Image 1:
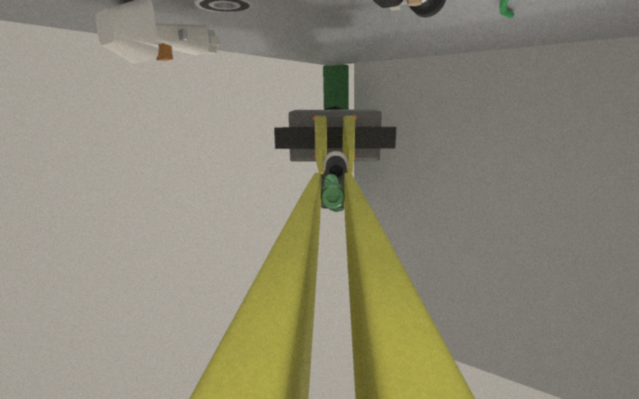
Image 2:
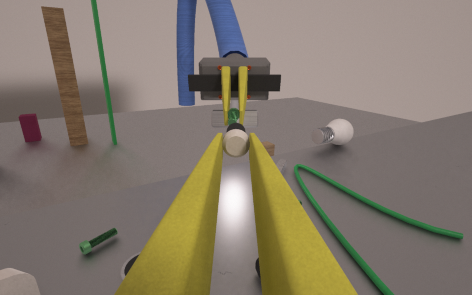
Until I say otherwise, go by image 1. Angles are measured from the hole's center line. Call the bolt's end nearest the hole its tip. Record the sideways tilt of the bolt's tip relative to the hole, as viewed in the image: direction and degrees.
Left, 2°
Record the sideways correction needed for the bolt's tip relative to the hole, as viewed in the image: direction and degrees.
Right, 2°
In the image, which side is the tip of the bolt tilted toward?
Left
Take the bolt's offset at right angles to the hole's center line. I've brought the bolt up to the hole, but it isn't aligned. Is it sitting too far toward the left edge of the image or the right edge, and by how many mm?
The left edge, 3 mm
